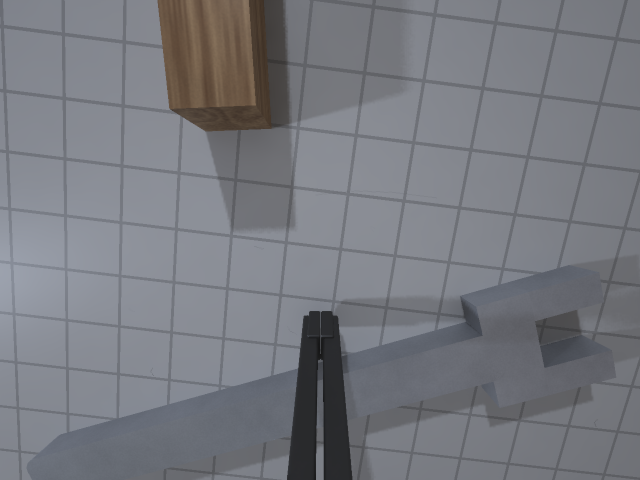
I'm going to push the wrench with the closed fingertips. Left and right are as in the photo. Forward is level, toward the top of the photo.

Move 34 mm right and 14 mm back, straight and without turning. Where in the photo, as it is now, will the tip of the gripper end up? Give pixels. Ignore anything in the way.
(389, 349)

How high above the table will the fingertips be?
6 mm

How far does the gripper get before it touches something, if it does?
About 22 mm
